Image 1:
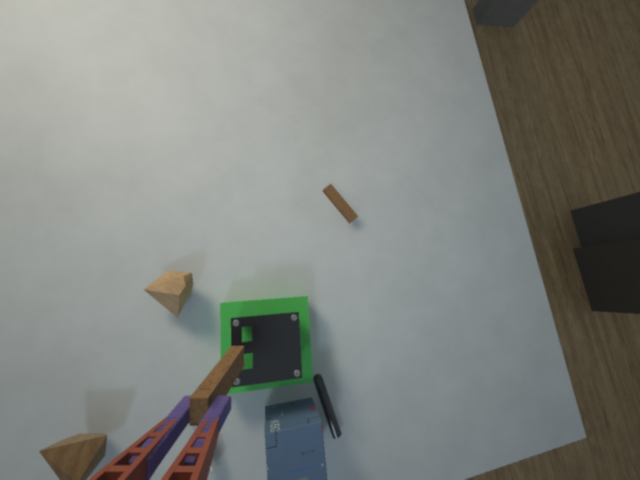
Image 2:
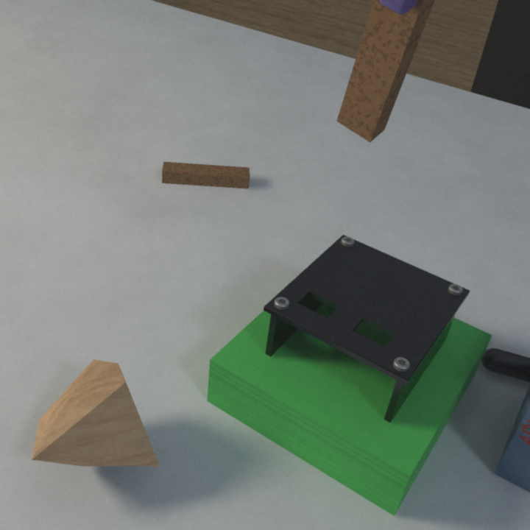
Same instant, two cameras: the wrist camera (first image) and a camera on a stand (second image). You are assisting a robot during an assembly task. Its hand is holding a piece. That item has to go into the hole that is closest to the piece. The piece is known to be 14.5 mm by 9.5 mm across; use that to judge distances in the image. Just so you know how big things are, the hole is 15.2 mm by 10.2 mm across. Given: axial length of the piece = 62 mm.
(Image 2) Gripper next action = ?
Swing the piece's back end 6° to the left and 15° further from the camera, pivoting on its leading end. Turn it 3° anticlockwise, as seen from its back end. Move the piece 2 mm to the left and 1 mm further from the camera. Then guide it straight in.

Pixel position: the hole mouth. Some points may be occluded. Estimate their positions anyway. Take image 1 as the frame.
[246, 334]

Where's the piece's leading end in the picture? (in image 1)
[237, 355]

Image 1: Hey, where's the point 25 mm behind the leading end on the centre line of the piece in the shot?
[225, 373]

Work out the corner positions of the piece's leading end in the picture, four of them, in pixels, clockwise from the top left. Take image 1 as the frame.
[231, 345], [244, 345], [244, 365], [231, 365]

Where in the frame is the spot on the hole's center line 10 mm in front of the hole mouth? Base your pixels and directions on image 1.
[246, 335]

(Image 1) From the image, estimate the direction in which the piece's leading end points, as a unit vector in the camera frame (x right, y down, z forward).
[0.00, -0.02, 1.00]

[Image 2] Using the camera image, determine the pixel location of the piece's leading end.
[360, 126]

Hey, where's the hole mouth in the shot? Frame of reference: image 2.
[318, 304]

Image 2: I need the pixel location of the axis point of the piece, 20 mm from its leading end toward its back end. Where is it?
[376, 80]

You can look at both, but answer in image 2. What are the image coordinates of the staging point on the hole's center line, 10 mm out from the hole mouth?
[321, 286]

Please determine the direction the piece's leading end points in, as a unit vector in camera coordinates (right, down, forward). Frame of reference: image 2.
[-0.15, 0.59, 0.80]

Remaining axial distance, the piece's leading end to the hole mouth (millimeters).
85 mm

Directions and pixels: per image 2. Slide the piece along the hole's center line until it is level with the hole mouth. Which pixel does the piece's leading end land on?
[323, 306]

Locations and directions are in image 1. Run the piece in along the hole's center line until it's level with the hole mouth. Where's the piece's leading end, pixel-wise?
[247, 336]
